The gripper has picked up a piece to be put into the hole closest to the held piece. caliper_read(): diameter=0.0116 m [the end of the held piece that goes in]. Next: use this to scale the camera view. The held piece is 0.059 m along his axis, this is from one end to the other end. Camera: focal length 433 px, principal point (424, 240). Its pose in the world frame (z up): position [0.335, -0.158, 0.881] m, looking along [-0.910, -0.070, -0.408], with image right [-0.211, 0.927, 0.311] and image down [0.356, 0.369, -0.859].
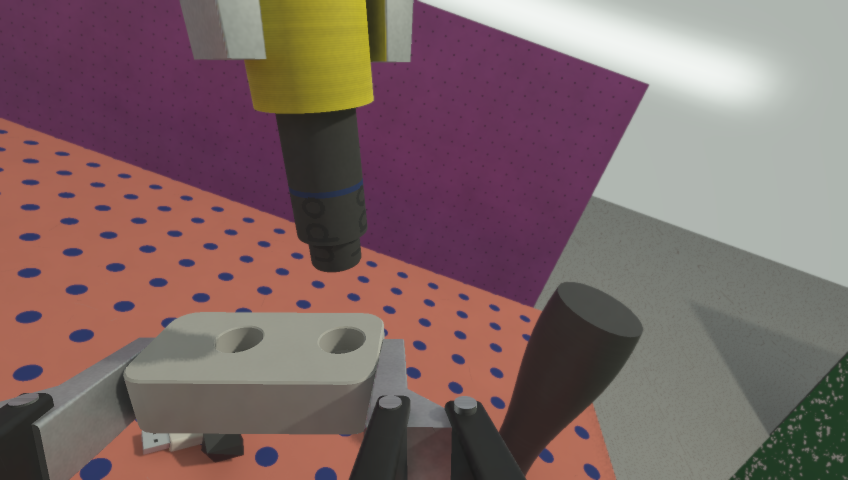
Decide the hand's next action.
Tilt the piece's back end 3 degrees right and 5 degrees away from the camera, pivoting on its leading end. Move the piece 8 mm away from the camera. Then push it straight in.

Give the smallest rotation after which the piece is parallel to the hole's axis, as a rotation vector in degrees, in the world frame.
[-1, -5, -2]

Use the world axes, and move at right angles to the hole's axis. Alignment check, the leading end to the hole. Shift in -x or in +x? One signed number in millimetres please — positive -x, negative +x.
8

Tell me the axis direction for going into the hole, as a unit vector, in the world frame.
[0.00, 0.31, -0.95]

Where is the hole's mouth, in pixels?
(341, 339)

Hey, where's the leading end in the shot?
(337, 260)

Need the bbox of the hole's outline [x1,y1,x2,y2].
[319, 327, 364, 352]

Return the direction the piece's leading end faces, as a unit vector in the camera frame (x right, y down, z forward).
[0.03, 0.89, 0.45]

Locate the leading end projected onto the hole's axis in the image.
(335, 247)

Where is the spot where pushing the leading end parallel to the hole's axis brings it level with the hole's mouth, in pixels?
(344, 357)
